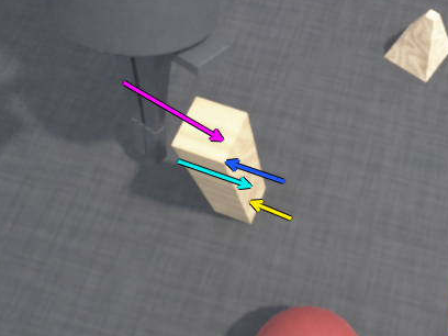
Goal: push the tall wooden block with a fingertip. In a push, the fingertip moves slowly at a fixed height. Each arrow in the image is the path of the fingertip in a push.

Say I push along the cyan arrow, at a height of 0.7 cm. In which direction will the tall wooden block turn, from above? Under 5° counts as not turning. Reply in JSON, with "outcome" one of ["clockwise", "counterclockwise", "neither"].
{"outcome": "clockwise"}
